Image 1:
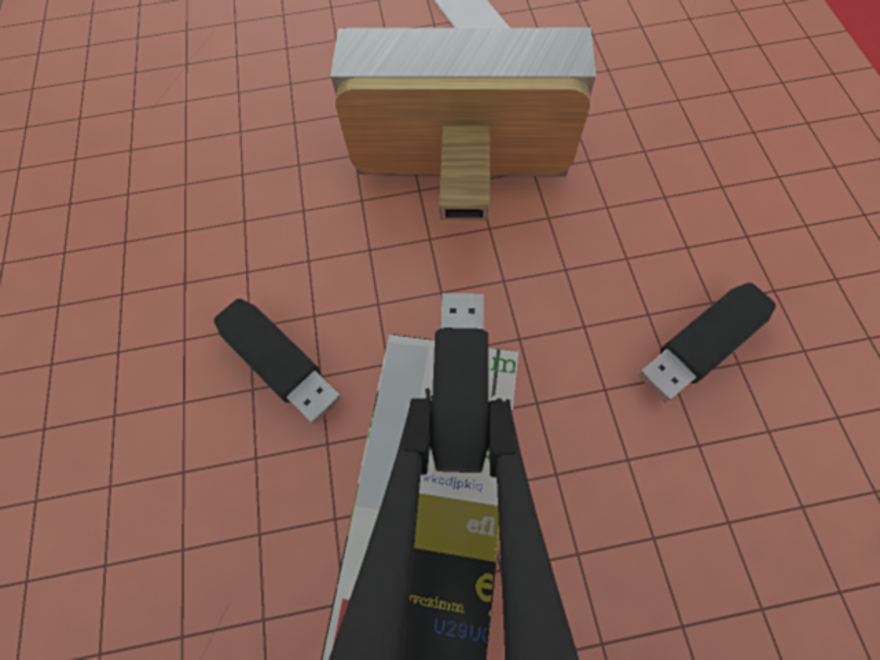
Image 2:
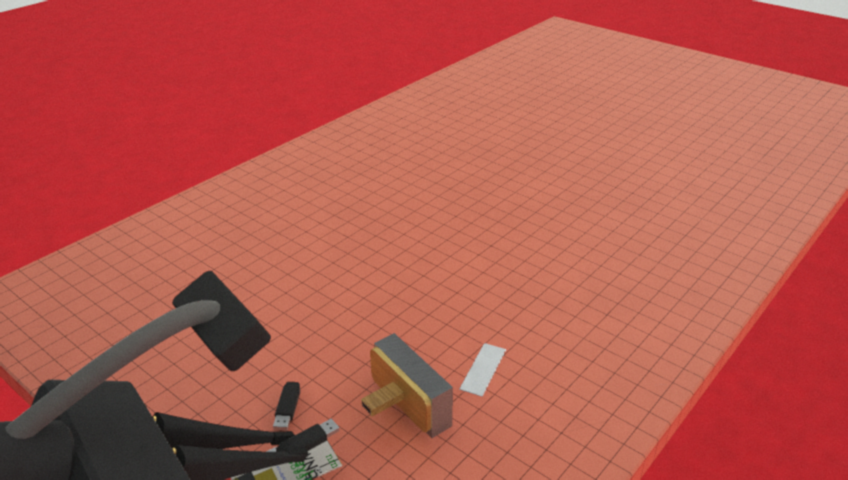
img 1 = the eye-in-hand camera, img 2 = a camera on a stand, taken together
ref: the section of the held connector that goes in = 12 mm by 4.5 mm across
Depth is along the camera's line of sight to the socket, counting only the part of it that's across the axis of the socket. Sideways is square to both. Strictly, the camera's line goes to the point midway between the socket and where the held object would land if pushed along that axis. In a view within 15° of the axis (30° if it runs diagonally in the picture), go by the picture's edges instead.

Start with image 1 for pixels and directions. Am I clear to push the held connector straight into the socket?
Yes. It's lined up and straight, so push it straight in.
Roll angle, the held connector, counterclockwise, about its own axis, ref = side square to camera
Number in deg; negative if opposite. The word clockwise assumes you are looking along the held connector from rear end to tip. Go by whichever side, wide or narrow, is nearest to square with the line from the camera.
0
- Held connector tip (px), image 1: (462, 296)
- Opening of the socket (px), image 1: (464, 213)
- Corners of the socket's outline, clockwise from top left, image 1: (444, 208), (484, 209), (483, 218), (445, 217)
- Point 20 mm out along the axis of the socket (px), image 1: (463, 269)
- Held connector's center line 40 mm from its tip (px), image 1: (459, 432)
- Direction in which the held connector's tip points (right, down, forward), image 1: [0.04, -0.92, 0.39]
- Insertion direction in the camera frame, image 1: [0.04, -0.92, 0.39]
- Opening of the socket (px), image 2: (366, 407)
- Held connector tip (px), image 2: (335, 424)
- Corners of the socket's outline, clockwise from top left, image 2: (362, 401), (370, 410), (370, 414), (362, 405)
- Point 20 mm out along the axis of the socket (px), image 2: (345, 419)
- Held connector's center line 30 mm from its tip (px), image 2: (302, 442)
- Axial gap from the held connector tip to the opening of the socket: 29.2 mm
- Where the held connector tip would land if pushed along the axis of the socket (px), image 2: (366, 407)
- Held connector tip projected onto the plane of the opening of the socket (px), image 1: (464, 213)
